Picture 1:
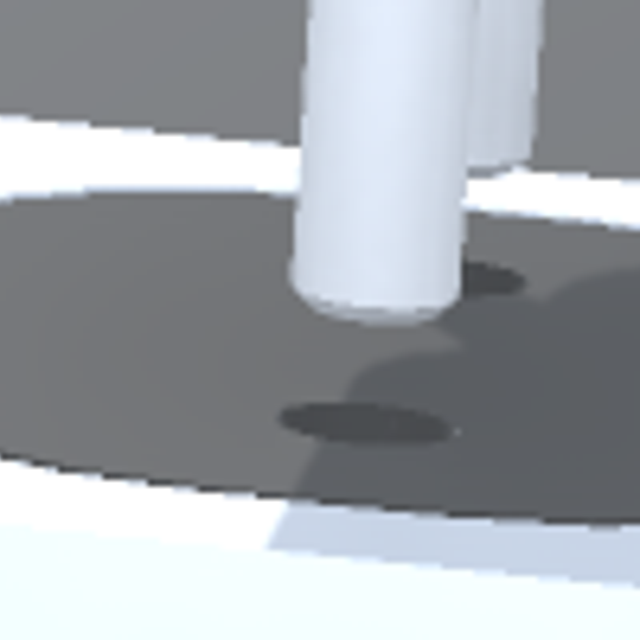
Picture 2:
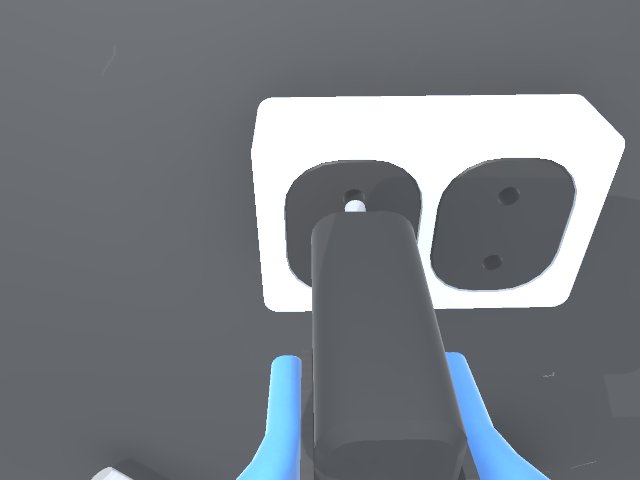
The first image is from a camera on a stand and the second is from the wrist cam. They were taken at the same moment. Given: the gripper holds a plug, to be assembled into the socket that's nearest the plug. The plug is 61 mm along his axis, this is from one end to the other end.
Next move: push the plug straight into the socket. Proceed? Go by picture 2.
Yes. It's lined up and straight, so guide it straight in.
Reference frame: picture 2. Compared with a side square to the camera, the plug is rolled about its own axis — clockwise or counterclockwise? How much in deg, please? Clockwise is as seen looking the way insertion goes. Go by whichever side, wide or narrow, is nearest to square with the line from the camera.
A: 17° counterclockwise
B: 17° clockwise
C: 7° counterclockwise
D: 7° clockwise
D
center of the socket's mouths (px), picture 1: (405, 348)
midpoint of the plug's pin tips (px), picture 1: (412, 235)
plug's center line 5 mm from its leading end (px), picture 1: (425, 52)
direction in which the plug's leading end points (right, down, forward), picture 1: [-0.10, 0.95, 0.30]
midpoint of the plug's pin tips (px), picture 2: (353, 242)
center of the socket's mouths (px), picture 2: (352, 233)
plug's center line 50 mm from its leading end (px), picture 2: (375, 444)
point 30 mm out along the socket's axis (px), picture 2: (363, 330)
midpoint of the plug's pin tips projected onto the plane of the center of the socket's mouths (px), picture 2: (352, 233)
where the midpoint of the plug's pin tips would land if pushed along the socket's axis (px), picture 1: (404, 349)
